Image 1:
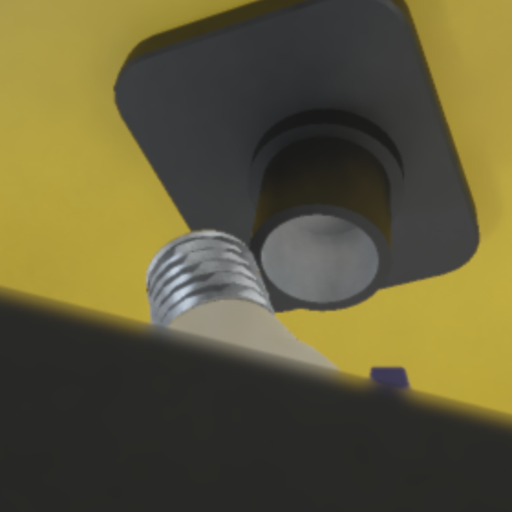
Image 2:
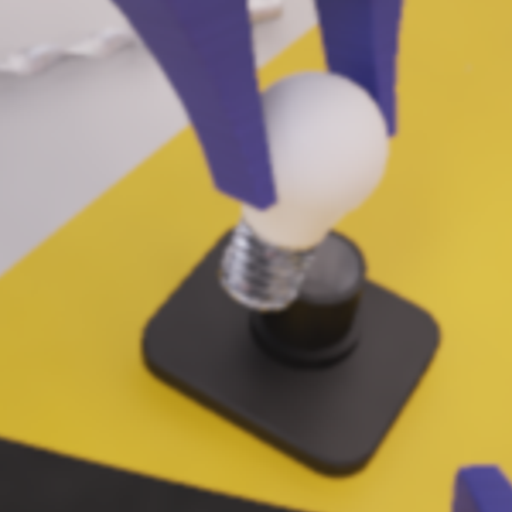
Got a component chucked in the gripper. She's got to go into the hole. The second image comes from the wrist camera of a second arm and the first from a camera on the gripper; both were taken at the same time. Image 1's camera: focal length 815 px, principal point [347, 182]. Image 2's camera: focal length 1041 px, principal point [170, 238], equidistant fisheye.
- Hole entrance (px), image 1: [319, 260]
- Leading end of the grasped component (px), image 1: [200, 272]
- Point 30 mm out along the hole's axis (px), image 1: [302, 464]
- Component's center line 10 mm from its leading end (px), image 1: [214, 325]
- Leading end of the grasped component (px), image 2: [256, 285]
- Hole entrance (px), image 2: [318, 263]
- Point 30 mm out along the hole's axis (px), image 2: [344, 147]
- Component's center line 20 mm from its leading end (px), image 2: [294, 192]
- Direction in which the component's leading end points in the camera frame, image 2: [-0.27, 0.79, 0.56]
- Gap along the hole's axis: 3.5 mm
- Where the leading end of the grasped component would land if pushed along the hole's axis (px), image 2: [254, 297]
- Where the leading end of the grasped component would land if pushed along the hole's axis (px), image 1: [205, 253]
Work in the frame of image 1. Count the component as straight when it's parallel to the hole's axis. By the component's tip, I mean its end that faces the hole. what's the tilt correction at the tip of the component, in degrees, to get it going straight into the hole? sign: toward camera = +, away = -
+7°
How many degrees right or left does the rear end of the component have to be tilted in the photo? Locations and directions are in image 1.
18° left.
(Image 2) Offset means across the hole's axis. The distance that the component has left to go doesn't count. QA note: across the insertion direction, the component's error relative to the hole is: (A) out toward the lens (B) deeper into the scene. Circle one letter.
A
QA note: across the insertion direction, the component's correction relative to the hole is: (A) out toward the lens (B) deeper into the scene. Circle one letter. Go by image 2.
B
